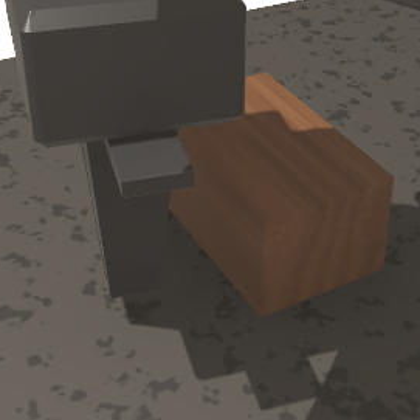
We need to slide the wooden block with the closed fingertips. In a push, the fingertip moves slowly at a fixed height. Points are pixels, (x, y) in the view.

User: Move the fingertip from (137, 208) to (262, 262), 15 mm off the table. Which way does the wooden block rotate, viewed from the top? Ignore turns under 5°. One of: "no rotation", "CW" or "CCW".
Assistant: CCW
